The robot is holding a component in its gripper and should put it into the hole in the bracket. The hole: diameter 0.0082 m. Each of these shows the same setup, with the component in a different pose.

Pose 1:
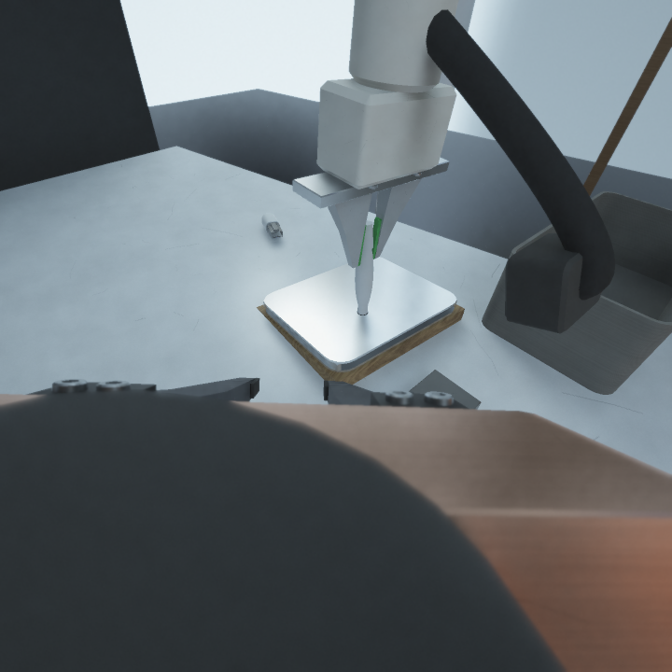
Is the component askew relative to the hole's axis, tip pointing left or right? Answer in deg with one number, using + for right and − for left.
0

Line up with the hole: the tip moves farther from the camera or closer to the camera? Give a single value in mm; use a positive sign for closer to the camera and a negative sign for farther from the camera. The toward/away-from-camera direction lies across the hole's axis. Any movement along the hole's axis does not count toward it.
0

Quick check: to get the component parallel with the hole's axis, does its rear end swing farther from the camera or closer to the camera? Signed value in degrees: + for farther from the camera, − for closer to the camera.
0

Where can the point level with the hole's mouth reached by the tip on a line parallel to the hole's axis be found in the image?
(362, 312)

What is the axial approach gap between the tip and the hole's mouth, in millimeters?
0 mm

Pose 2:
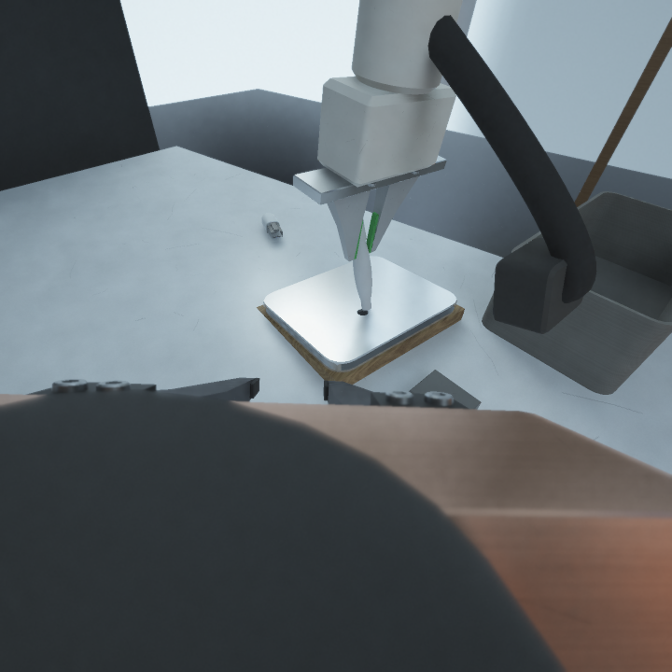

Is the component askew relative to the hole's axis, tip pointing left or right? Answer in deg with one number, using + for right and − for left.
8

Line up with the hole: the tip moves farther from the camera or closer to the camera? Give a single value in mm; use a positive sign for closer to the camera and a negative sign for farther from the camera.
3

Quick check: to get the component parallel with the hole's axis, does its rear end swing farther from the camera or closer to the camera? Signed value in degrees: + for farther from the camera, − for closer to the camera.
-7

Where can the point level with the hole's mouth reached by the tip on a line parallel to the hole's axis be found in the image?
(366, 310)

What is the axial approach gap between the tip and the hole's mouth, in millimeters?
2 mm

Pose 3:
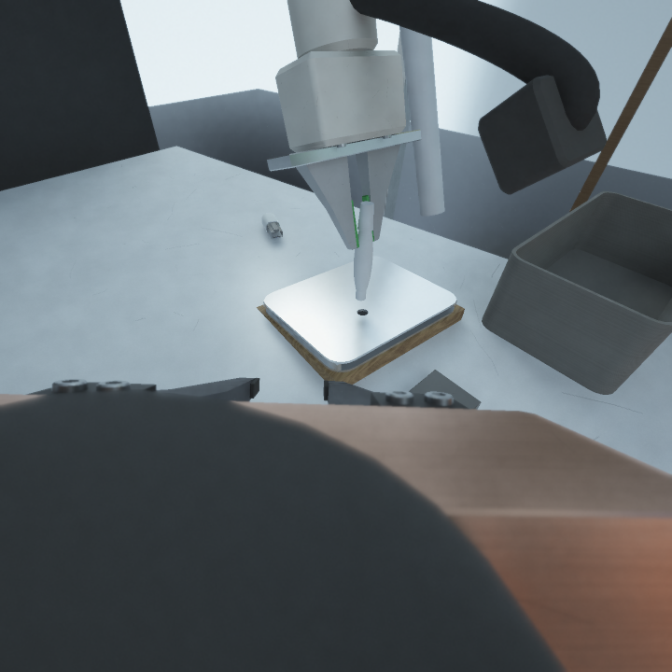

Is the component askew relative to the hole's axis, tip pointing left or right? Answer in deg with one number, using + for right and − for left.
-2

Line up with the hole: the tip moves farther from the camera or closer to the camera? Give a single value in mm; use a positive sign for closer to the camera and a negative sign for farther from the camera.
2

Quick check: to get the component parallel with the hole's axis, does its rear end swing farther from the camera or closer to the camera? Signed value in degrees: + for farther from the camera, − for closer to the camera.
-2

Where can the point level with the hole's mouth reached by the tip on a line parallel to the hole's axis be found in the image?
(360, 310)

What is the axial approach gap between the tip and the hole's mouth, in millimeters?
11 mm

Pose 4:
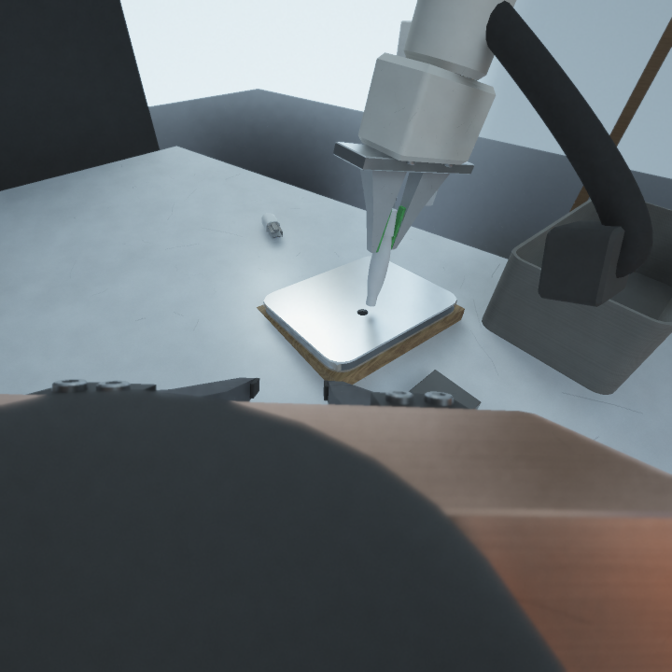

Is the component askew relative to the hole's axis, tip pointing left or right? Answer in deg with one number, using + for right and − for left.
-8

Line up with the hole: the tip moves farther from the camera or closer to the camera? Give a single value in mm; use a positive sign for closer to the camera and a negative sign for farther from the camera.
1

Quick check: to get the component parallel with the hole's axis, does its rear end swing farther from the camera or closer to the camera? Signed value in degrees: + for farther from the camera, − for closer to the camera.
-8

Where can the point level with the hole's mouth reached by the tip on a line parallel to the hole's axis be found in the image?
(370, 312)

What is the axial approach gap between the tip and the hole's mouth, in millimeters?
7 mm

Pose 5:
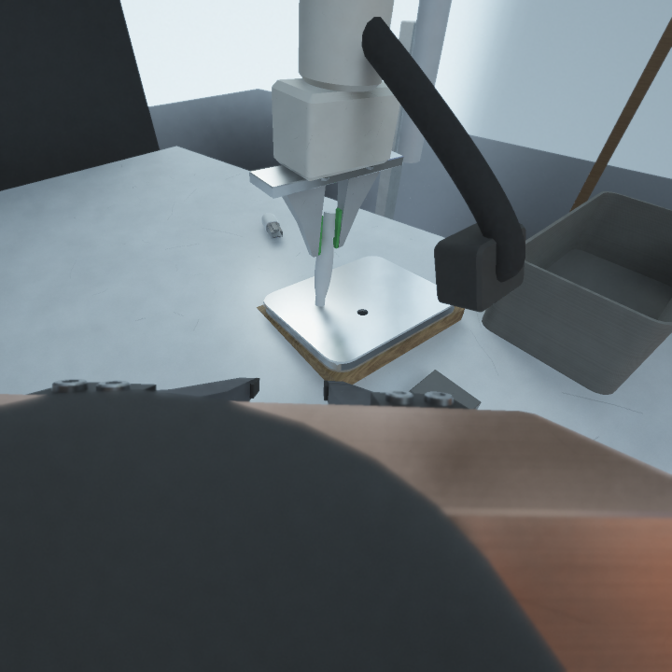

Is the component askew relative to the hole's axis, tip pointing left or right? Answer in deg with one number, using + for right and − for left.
-7

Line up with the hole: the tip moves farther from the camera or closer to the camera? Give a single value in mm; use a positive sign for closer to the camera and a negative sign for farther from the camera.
8

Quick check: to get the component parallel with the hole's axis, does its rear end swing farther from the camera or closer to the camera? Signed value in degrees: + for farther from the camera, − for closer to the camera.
-12

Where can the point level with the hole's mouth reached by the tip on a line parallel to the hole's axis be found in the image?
(319, 306)

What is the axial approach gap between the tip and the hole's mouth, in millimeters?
1 mm

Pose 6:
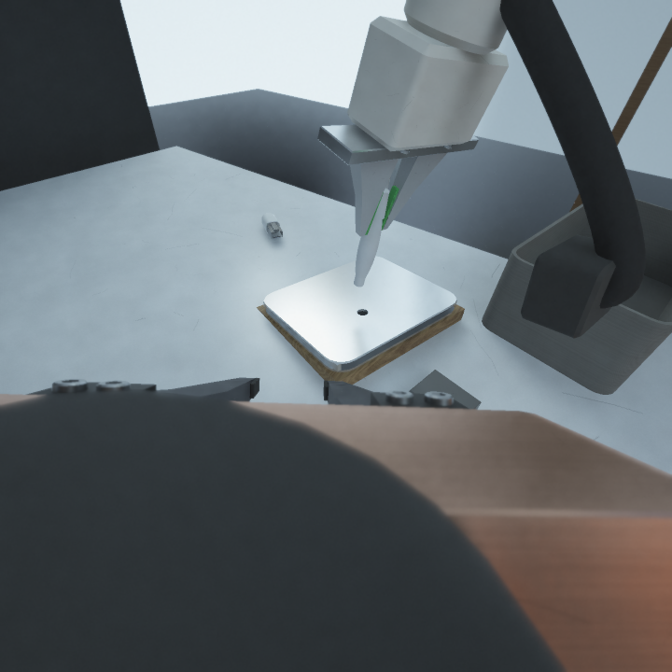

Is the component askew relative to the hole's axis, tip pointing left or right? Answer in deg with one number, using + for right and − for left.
-11

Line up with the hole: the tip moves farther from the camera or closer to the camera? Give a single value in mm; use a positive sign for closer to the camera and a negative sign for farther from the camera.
3

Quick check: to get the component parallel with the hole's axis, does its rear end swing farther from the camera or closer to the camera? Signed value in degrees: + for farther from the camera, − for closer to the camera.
5

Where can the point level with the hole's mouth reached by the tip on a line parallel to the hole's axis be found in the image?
(357, 309)

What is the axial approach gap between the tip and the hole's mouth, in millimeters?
21 mm

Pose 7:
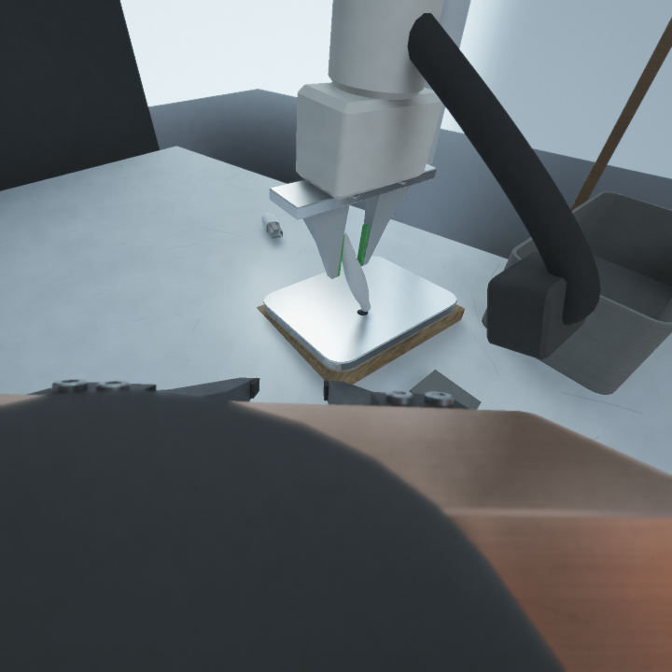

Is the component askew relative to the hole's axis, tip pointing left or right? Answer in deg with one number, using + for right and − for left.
15

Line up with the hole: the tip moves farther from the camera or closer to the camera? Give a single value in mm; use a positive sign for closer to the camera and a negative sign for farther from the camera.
2

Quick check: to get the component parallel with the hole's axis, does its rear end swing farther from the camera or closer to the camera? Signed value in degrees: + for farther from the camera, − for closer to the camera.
17

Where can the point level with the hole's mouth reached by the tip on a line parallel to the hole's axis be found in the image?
(366, 310)

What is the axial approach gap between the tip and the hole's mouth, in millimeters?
2 mm

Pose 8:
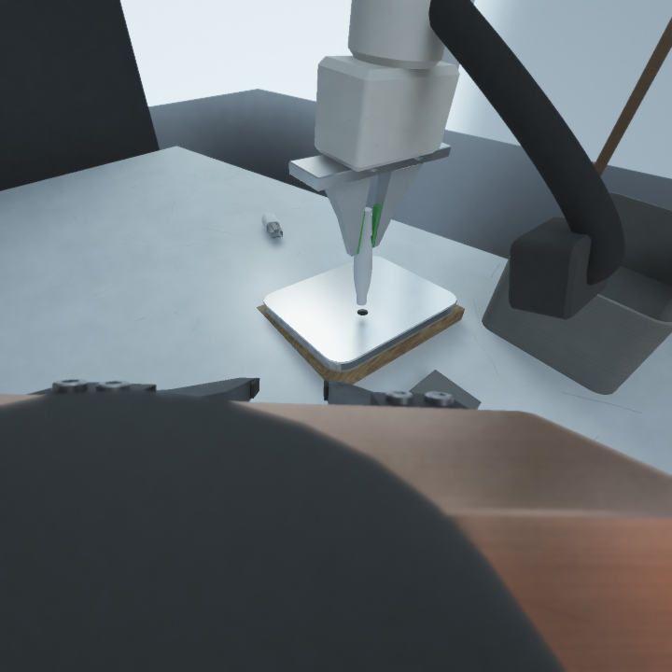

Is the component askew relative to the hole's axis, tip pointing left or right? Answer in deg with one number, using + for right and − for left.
0

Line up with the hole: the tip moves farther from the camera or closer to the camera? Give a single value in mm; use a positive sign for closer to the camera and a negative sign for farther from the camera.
-1

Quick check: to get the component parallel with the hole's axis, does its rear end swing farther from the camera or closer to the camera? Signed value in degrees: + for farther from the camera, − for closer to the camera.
0

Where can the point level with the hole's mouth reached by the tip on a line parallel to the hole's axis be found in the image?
(361, 312)

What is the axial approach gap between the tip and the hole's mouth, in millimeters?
9 mm
